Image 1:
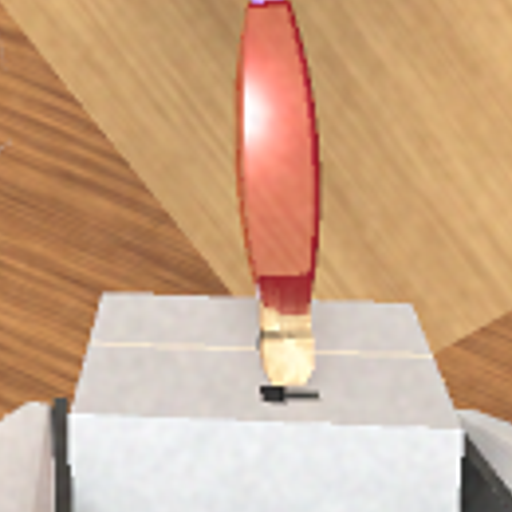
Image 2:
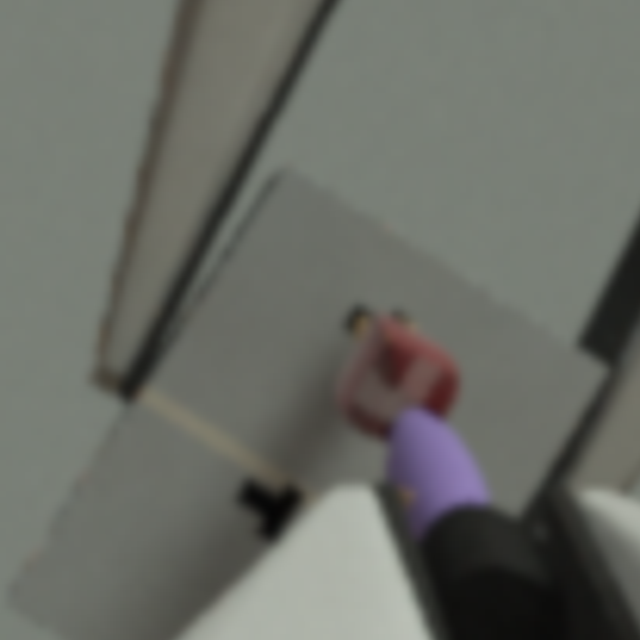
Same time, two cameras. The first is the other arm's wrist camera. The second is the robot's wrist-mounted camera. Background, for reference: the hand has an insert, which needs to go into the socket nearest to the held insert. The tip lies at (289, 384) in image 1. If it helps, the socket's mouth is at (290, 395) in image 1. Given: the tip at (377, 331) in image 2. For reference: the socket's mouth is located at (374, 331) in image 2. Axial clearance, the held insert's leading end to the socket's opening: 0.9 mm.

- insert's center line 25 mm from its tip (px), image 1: (270, 57)
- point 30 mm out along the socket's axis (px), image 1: (307, 0)
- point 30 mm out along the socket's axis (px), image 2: (429, 323)
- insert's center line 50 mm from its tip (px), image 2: (444, 517)
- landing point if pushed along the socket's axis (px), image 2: (376, 332)
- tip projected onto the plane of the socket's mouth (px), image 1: (288, 395)

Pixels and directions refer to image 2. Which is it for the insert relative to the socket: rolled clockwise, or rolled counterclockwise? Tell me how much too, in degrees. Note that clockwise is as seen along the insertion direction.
Can't tell exactly from this view: probably between 9 degrees clockwise and 20 degrees counterclockwise. A closer look or another angle would help.

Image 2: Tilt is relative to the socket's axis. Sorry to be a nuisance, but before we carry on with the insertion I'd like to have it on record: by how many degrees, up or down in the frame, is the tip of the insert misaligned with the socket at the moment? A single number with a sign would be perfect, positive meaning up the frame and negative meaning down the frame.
+13°

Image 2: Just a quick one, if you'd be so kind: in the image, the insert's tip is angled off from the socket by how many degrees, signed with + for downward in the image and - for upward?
-13°

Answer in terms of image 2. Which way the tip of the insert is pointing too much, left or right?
It points too much to the right.

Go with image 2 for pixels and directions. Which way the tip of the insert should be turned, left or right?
It should be turned to the left.

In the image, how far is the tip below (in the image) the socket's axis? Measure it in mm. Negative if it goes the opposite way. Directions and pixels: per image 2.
0

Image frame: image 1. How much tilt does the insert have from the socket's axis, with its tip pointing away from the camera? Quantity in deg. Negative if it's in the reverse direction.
-12

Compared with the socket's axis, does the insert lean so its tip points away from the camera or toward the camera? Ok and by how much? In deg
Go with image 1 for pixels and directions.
toward, 12 degrees
